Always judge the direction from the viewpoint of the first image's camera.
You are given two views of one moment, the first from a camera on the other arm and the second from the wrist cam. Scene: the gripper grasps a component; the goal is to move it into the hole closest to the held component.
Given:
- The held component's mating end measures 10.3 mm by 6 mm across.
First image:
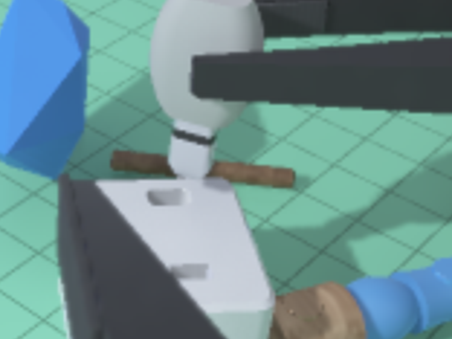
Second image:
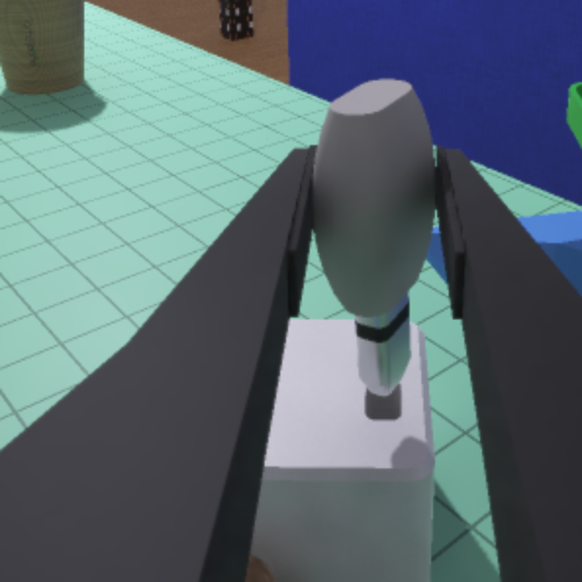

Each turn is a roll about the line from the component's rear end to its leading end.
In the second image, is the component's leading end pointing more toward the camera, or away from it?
away
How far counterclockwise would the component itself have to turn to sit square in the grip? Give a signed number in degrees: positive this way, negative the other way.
28.6
